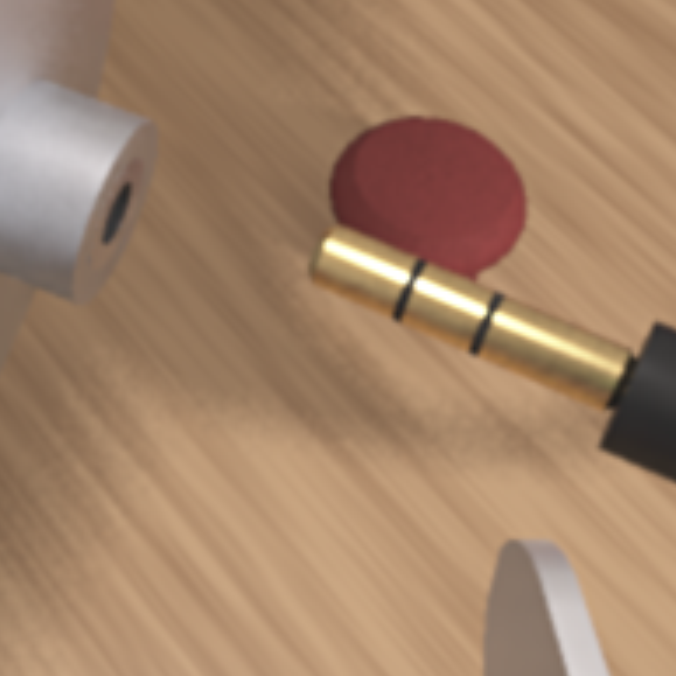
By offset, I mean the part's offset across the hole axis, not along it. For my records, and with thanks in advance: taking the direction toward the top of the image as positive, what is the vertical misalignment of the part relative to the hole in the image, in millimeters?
+4 mm

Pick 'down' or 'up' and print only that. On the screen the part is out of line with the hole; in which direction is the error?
up

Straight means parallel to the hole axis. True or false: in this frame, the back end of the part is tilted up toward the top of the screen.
False

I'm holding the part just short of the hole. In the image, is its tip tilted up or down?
Up

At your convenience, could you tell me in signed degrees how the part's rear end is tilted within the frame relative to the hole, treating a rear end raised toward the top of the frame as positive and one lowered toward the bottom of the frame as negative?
-2°

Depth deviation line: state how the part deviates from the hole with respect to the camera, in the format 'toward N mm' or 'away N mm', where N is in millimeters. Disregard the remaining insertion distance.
away 4 mm
